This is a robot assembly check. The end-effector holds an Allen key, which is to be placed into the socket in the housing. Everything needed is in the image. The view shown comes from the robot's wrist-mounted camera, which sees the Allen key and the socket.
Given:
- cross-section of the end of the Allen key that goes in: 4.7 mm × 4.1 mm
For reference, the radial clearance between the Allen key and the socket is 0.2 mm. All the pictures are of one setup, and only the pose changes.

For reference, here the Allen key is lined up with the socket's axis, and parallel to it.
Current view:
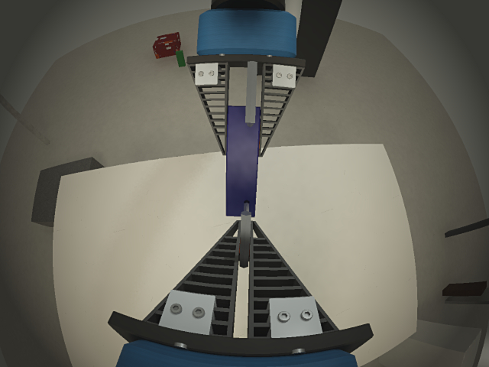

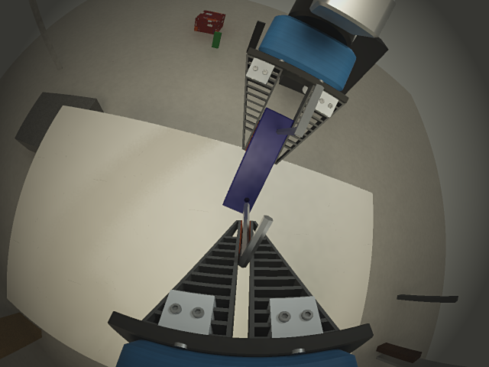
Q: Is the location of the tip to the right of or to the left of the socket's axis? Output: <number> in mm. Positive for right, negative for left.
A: 0.0
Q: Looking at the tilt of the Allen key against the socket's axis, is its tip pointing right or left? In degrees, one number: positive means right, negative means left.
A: 0
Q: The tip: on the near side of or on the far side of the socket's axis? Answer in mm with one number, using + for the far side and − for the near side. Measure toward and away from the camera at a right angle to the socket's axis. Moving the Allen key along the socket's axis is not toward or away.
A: 0.0
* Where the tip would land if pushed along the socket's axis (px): (246, 200)
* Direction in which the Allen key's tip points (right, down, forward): [0.03, -0.26, 0.96]
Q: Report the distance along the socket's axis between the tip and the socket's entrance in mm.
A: Hard to tell at this size: roughly 0 to 14 mm. A closer look would help.

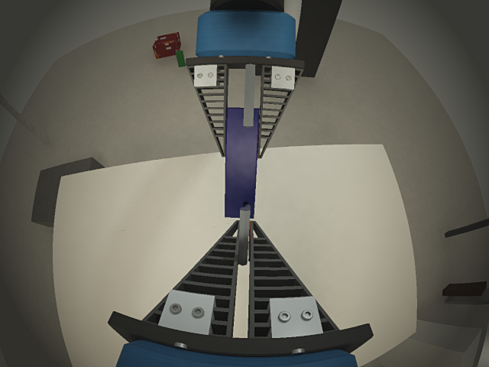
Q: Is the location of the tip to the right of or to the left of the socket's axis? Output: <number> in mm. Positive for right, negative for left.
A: 1.7
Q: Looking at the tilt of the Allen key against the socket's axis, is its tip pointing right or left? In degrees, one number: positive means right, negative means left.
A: 1
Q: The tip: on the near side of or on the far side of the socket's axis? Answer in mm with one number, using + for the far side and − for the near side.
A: 0.2
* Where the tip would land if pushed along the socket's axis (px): (247, 204)
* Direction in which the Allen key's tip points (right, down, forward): [0.05, -0.22, 0.97]
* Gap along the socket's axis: 5.5 mm

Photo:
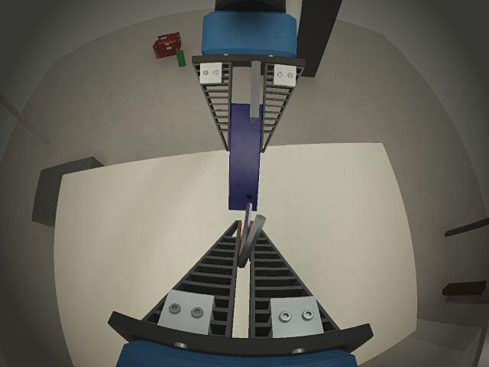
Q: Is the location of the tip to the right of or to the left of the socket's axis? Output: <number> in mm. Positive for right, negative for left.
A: 0.3
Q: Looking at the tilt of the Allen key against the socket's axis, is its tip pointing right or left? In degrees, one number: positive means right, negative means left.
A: 2
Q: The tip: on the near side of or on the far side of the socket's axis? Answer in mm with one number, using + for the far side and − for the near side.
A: 2.6
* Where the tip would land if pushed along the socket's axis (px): (249, 199)
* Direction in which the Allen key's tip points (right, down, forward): [0.07, -0.27, 0.96]
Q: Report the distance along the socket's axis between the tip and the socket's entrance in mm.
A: Hard to tell at this size: roughly 0 to 14 mm. A closer look would help.

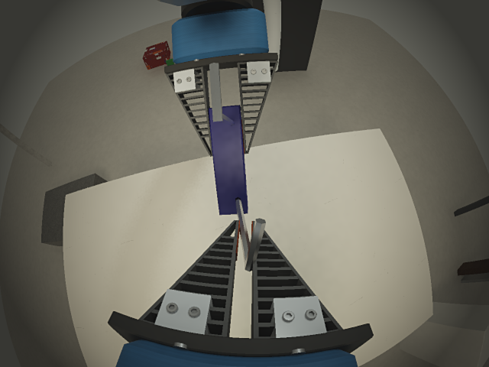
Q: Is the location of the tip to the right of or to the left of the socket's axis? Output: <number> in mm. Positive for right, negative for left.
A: 0.4
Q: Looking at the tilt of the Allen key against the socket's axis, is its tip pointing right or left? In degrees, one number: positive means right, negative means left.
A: -8
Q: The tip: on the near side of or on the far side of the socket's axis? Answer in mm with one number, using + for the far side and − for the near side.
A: -1.9
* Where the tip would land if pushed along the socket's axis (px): (238, 197)
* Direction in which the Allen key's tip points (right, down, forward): [-0.11, -0.34, 0.93]
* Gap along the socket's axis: 8.7 mm

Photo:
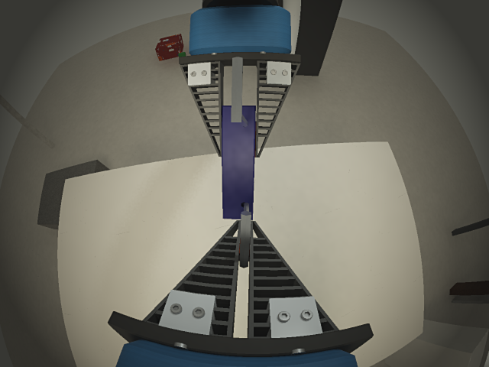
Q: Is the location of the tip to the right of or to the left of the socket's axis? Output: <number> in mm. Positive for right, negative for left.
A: 2.1
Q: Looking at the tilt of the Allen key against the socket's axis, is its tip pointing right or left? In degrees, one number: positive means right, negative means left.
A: -2
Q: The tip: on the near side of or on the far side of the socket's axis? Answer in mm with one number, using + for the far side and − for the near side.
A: -0.3
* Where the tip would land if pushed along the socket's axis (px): (246, 204)
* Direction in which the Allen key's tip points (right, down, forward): [0.03, -0.26, 0.96]
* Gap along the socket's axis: 0.2 mm

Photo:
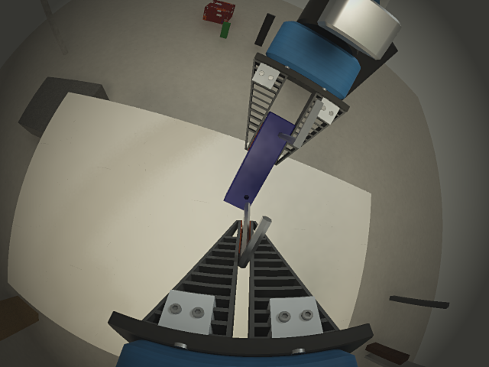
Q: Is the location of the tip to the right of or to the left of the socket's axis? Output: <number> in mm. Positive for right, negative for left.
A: 1.3
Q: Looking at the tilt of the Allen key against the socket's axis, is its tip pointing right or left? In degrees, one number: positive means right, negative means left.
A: 0
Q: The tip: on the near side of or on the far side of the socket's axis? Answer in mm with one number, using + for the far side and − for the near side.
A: -2.8
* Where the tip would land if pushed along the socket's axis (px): (248, 194)
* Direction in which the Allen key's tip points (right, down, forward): [0.04, -0.27, 0.96]
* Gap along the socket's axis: 22.4 mm

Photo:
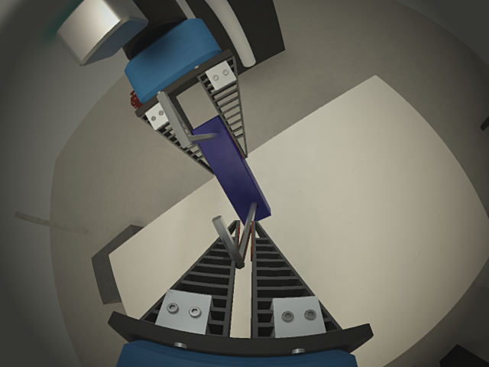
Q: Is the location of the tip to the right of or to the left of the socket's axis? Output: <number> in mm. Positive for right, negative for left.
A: -1.4
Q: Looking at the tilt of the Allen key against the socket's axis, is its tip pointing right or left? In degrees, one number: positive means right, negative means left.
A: 4
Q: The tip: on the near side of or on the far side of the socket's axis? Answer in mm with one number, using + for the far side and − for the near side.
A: -2.5
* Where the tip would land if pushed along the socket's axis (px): (254, 203)
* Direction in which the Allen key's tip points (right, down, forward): [0.15, -0.29, 0.94]
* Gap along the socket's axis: 1.8 mm
